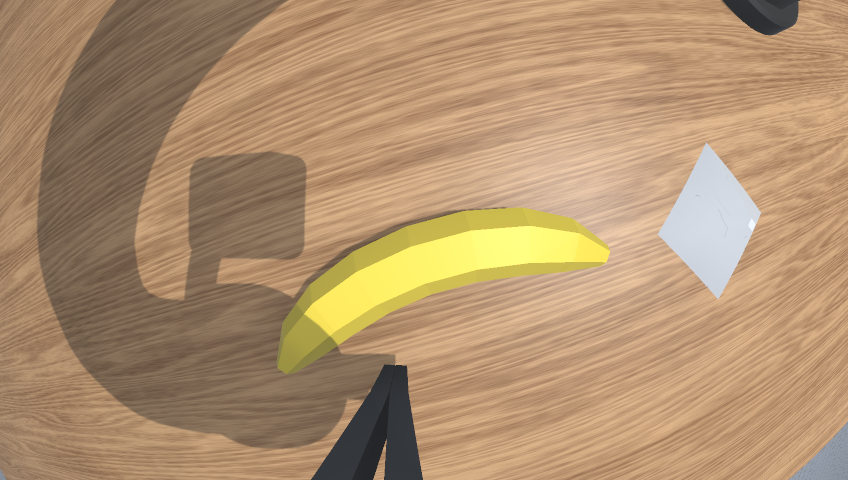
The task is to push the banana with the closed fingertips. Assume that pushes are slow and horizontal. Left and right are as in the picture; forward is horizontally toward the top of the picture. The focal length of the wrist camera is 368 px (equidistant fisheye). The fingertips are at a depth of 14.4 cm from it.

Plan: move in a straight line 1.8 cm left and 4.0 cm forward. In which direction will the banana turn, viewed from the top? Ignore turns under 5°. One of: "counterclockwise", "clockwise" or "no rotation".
clockwise

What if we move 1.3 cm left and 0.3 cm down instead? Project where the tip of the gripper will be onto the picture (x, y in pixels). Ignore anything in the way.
[365, 377]

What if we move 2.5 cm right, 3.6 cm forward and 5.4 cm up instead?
[473, 349]

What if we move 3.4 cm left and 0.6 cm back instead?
[318, 390]

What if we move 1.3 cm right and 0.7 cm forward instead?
[426, 367]
